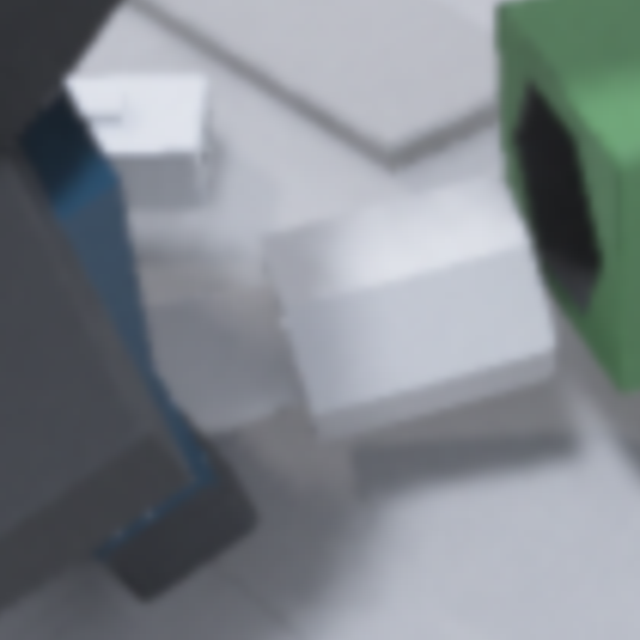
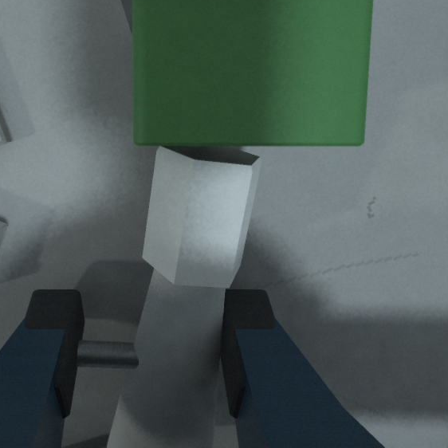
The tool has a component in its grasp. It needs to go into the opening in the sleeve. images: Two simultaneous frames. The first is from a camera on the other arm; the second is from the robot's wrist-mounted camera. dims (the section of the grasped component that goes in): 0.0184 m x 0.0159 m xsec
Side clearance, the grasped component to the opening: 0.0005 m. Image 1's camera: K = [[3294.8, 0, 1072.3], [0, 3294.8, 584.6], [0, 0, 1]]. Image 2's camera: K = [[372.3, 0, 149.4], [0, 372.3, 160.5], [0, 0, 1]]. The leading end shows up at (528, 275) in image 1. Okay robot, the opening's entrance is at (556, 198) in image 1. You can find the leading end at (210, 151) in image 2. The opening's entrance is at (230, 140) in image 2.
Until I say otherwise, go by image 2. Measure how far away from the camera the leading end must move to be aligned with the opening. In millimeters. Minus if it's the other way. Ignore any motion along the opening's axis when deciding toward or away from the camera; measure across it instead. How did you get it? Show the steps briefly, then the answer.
Image 2: leading end at (210, 151), opening at (230, 140)
Image 1: leading end at (528, 275), opening at (556, 198)
Let g be the gap along the axis, d the offset away from image 2's camera, and s the offset to the right in image 2
s ≈ -2.9 mm
In image 2 it looks 1.9 mm out along the axis: 1.0 g - 0.05 d = 1.9
In image 1 it looks 5.8 mm across the axis (down is positive): 0.9 d + 0.44 s = 5.8
Solving: g = 2.3 mm, d = 7.9 mm
Answer: -7.9
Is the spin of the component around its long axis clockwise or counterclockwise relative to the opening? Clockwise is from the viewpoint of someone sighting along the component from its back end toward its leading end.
clockwise
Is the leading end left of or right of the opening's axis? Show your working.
Leading end at (210, 151), opening at (230, 140)
Gap along the axis ≈ 2.3 mm
Pushed straight in, it lands at (211, 137)
Its miss has a component of 19.1 px left
Scale that way ≈ 6.47 px/mm
Offset = 19.1 / 6.47 = 3.0 mm
Answer: left
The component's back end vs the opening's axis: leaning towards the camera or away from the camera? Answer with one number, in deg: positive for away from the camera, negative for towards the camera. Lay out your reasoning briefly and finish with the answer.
Leading end at (210, 151)
50 mm back along its center line: (169, 392)
If it were straight, that would be at (206, 422)
The difference has a component of 20.7 px away from the camera
At about 3.94 px/mm, that's 20.7 / 3.94 = 5.3 mm
Its back end leans asin(5.3 / 50) = 6° that way, so its leading end points towards the camera
Answer: 6
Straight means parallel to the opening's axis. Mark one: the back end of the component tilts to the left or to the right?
left
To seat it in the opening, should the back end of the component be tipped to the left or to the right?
right
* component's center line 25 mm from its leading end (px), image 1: (237, 355)
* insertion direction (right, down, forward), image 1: [0.88, -0.27, 0.40]
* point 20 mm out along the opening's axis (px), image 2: (227, 272)
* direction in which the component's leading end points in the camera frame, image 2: [0.13, -0.96, -0.24]
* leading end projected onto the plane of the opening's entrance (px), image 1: (553, 269)
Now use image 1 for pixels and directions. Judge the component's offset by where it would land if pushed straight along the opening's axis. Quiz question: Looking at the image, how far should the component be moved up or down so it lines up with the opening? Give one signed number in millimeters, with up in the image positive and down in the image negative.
+5.8 mm
